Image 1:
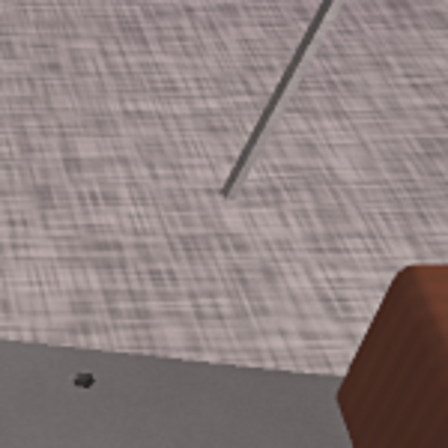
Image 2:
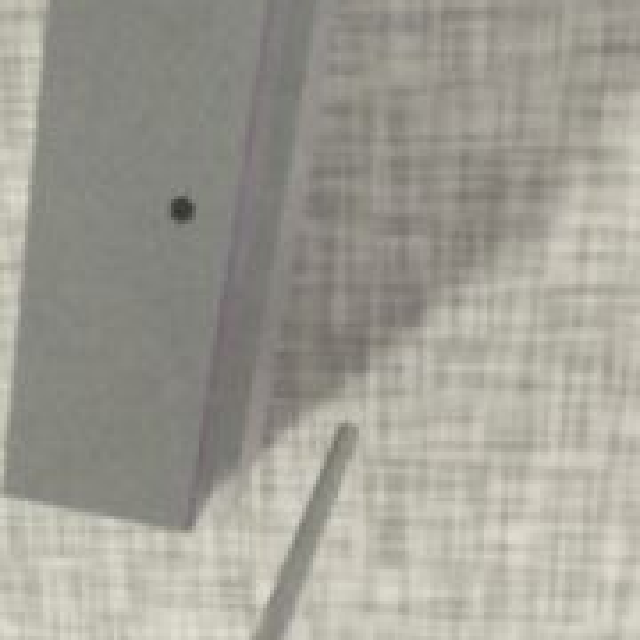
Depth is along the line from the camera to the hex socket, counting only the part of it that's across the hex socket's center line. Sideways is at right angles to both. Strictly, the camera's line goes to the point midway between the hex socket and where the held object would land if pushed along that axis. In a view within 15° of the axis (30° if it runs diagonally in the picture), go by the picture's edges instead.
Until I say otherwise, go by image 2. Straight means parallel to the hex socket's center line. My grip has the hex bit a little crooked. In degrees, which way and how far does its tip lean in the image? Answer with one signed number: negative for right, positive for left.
-5°
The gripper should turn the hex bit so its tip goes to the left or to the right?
So the tip goes to the left.
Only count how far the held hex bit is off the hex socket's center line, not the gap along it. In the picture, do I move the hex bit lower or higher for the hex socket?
Move it higher in the picture.
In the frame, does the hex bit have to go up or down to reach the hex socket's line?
It has to go up in the frame.
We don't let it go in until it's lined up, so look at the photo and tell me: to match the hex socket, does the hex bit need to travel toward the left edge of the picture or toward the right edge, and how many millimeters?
Toward the left edge, 24.9 mm
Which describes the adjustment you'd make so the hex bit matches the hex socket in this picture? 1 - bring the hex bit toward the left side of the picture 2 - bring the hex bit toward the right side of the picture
1
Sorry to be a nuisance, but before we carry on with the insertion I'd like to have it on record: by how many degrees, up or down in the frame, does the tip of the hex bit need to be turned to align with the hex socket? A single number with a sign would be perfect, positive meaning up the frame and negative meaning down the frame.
-9°
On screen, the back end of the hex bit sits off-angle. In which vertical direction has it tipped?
Down
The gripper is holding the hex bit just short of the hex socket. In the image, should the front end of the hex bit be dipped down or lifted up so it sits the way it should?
down
